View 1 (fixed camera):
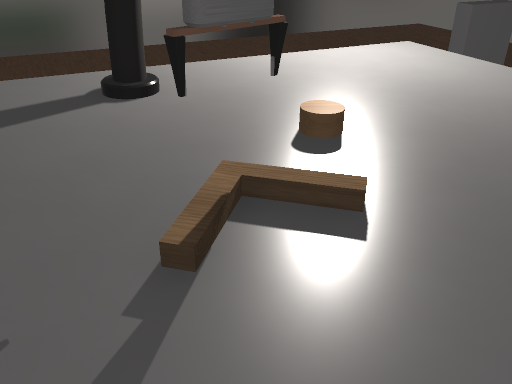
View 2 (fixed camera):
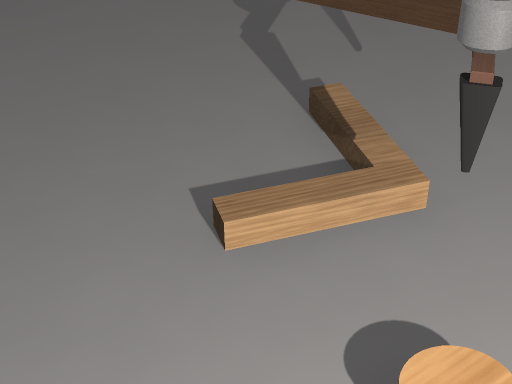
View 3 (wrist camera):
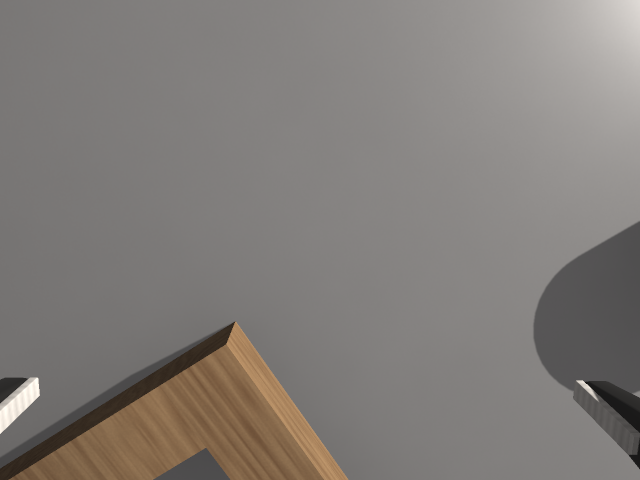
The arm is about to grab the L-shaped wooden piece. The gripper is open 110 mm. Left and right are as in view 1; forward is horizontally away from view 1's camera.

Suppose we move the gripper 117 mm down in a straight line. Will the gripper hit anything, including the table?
Yes
